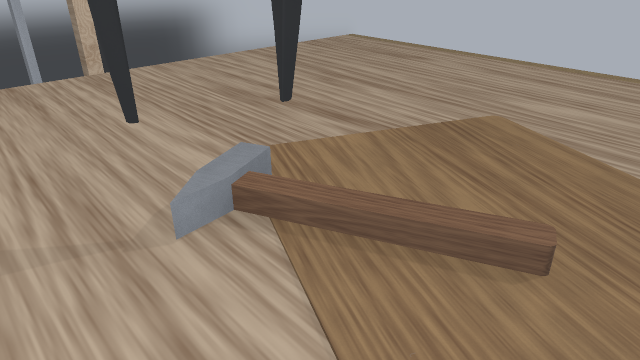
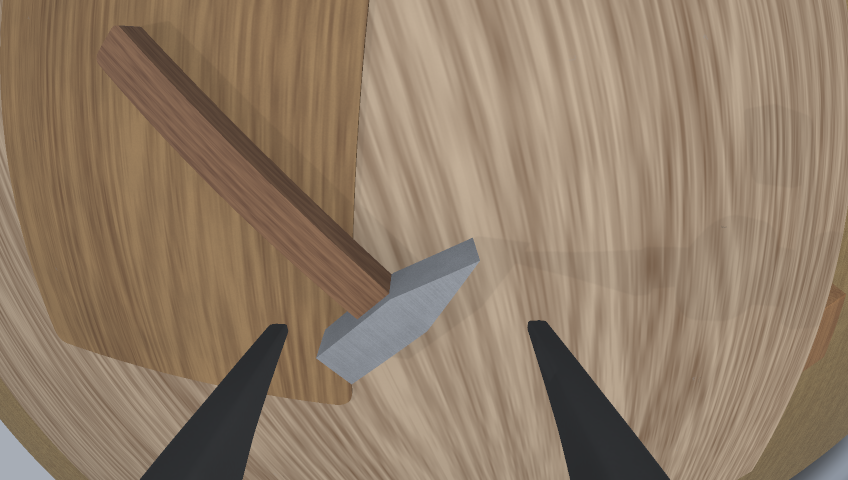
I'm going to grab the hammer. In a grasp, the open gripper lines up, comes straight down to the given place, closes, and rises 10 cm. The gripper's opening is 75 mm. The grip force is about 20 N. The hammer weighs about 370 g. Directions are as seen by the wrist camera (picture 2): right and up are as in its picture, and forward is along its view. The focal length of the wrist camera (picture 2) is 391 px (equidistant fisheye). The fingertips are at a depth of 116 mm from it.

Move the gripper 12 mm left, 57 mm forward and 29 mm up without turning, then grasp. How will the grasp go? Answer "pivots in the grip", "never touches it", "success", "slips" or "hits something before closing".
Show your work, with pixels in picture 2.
Open fingertips: [303, 237] and [469, 234]
Their height above the table: 9 mm
Way in: a finger hits the hammer at [299, 248].
Answer: hits something before closing

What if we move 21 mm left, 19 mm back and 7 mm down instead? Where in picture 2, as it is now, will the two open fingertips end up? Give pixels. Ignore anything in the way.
[202, 359] and [468, 367]

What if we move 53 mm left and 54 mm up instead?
[156, 166] and [355, 149]

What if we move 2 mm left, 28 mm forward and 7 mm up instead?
[307, 294] and [504, 291]

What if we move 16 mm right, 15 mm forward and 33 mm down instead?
[348, 408] and [553, 400]

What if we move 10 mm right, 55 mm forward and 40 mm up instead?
[349, 213] and [517, 210]

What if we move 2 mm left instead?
[281, 328] and [520, 326]

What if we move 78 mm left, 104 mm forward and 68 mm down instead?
[236, 389] and [348, 397]

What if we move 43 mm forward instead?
[321, 306] and [501, 303]
